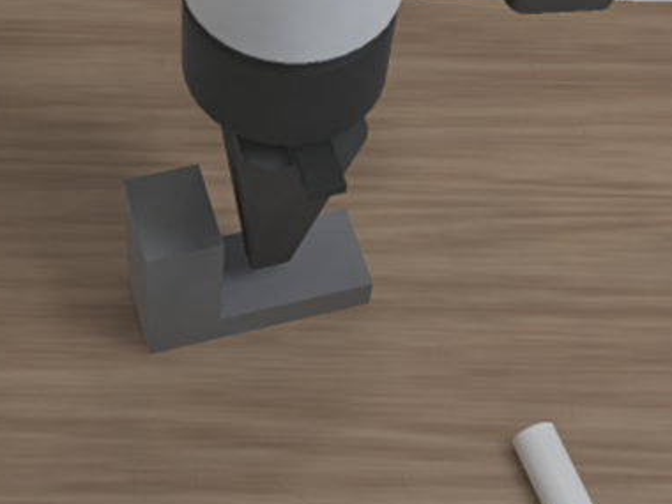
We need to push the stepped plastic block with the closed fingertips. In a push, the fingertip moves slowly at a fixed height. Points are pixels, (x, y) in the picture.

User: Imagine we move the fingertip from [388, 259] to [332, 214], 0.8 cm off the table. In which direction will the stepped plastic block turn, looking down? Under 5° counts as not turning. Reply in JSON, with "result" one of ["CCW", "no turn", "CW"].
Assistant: {"result": "CCW"}
